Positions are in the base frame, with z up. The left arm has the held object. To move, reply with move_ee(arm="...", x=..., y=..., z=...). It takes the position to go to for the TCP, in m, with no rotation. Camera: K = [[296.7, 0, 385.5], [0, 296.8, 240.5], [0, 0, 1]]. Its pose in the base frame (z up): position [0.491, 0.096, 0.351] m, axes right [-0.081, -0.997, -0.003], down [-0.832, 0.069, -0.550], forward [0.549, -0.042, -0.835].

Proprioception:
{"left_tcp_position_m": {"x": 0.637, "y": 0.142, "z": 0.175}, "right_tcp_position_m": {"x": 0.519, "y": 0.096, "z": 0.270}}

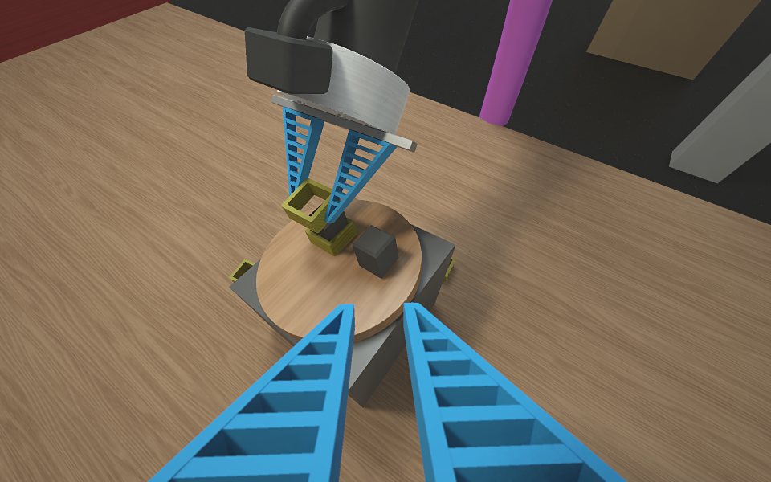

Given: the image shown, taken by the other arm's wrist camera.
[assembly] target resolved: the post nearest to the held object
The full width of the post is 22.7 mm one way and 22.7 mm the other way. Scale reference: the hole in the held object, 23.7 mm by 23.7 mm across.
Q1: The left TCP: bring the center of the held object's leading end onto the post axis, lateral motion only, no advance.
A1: move_ee(arm="left", x=0.641, y=0.138, z=0.175)

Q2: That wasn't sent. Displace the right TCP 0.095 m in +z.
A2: move_ee(arm="right", x=0.519, y=0.096, z=0.365)
